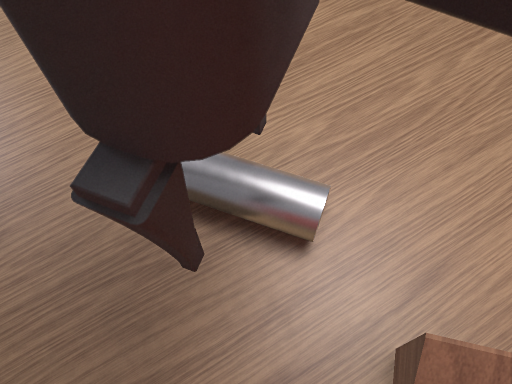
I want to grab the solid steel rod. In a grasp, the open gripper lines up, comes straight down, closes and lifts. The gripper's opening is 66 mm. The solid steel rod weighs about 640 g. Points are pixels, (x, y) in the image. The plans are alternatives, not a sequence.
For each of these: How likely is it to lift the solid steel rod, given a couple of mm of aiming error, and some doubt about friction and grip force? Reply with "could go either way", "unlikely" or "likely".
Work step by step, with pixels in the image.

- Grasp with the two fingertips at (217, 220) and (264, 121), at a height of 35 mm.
Way in: clear.
Between the pads: nothing. They close 2 mm short of it.
Answer: unlikely

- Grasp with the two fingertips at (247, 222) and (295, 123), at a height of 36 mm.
Way in: clear.
Between the pads: nothing. They close 3 mm short of it.
Answer: unlikely

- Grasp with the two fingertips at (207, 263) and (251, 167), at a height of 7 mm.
Way in: clear.
The fingers overlap it by 26 mm from their tips.
Width at the pads: 31 mm
Once gripped, the pads press on it head-on.
Weight: about 640 g
Center of mass: (240, 187), 1 mm horizontally from the middle of where it's gripped
The pads can hold that.
Answer: likely
